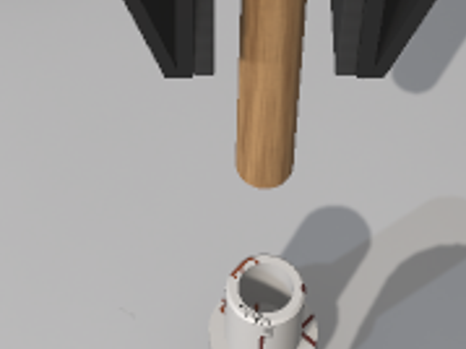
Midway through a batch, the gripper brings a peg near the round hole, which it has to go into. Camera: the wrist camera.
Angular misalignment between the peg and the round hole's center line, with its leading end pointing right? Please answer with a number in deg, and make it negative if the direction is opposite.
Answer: 0

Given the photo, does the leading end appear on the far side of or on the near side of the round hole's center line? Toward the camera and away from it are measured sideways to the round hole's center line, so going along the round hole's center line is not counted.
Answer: Far side

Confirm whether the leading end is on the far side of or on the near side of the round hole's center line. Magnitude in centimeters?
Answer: 0.48 cm to the far side

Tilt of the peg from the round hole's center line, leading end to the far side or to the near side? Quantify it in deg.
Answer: 1 deg to the far side

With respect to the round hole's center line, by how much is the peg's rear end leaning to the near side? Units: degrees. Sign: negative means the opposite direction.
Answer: +1

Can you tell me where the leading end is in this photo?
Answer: [264, 163]

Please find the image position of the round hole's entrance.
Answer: [265, 287]

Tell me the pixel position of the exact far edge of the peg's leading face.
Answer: [266, 139]

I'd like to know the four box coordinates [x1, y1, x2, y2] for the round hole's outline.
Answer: [237, 263, 293, 312]

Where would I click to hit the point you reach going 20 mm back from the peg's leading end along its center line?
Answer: [270, 62]

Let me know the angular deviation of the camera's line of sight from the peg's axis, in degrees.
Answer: 32

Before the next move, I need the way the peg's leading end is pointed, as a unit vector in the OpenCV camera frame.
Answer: [0.00, 0.62, 0.79]

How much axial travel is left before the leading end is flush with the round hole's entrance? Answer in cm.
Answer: 2.00 cm

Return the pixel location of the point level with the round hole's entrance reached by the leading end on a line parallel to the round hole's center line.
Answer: [259, 252]

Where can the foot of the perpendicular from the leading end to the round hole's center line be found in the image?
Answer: [271, 200]

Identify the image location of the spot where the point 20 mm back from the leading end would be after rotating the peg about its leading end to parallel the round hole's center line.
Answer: [270, 60]
